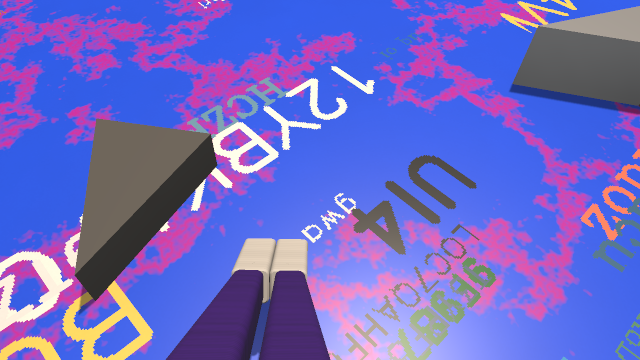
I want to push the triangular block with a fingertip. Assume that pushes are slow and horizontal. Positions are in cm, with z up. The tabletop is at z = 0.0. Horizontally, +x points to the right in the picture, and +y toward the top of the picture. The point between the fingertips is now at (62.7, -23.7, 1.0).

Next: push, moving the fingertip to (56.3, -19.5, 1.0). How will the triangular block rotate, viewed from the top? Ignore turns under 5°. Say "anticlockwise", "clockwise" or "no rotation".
anticlockwise
